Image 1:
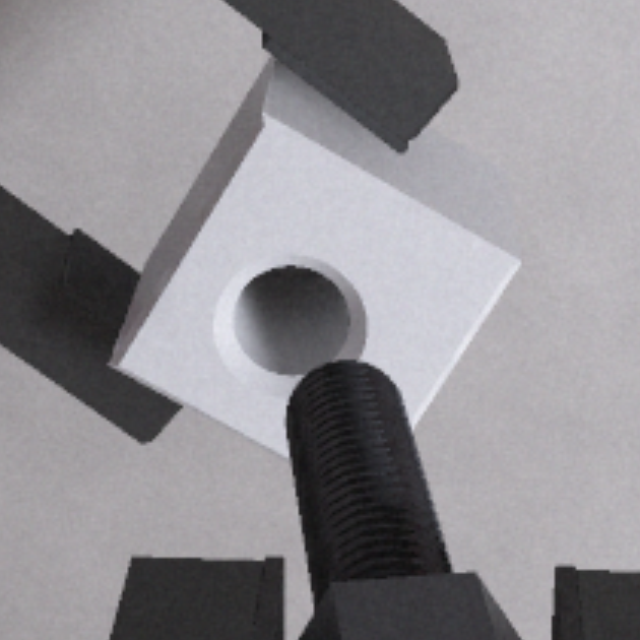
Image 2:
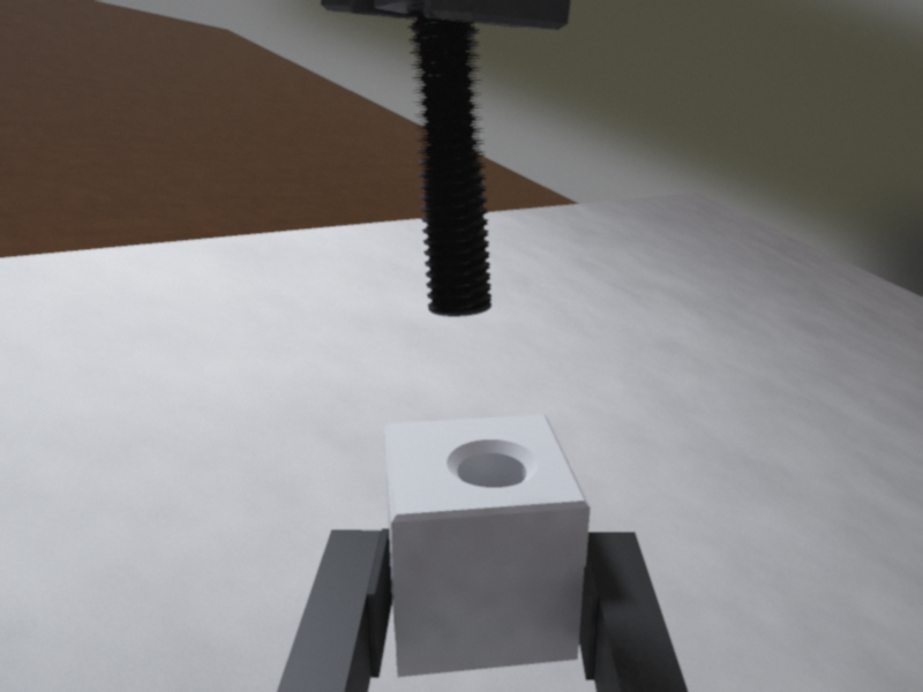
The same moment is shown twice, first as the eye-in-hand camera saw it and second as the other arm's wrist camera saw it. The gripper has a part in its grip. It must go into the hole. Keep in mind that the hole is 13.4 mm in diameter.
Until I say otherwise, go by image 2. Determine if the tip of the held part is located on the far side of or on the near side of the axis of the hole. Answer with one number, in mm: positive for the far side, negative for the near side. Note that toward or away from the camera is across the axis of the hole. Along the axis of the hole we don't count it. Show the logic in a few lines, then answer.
Image 2: tip at (460, 308), hole at (492, 462)
Image 1: tip at (344, 412), hole at (290, 327)
Let g be the gap along the axis, d the offset away from image 2's camera, and s the offset to the right in image 2
s ≈ -6.3 mm
In image 2 it looks 27.0 mm out along the axis: 0.85 g + 0.53 d + 0.01 s = 27.0
In image 1 it looks 6.4 mm across the axis (right is positive): 0.85 d - 0.52 s = 6.4
Solving: g = 29.5 mm, d = 3.7 mm
Answer: 3.7
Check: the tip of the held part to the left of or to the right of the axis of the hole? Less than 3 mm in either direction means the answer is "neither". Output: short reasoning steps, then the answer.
Tip at (460, 308), hole at (492, 462)
Gap along the axis ≈ 29.6 mm
Pushed straight in, it lands at (459, 451)
Its miss has a component of 32.6 px left
Scale that way ≈ 5.2 px/mm
Offset = 32.6 / 5.2 = 6.3 mm
Answer: Left
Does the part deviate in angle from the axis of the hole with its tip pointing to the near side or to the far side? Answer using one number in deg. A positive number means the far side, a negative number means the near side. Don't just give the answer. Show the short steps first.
If it were straight, the part would be seen about 69° from end-on
It's seen about 75° from end-on
Its rear end leans 75 - 69 = 6° to the far side, so its tip points to the near side
Answer: -6
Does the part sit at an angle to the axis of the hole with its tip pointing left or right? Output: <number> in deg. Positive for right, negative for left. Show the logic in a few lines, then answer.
Tip at (460, 308)
30 mm back along its center line: (449, 135)
If it were straight, that would be at (460, 137)
The difference has a component of 11.2 px left
At about 6.04 px/mm, that's 11.2 / 6.04 = 1.9 mm
Its rear end leans asin(1.9 / 30) = 4° that way, so its tip points right
Answer: 4
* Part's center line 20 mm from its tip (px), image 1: (364, 505)
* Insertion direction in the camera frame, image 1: [-0.02, -0.26, 0.97]
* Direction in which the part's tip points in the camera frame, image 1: [-0.13, -0.27, 0.95]
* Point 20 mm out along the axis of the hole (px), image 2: (494, 366)
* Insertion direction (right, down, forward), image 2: [0.00, 0.92, 0.40]
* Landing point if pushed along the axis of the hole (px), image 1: (351, 306)
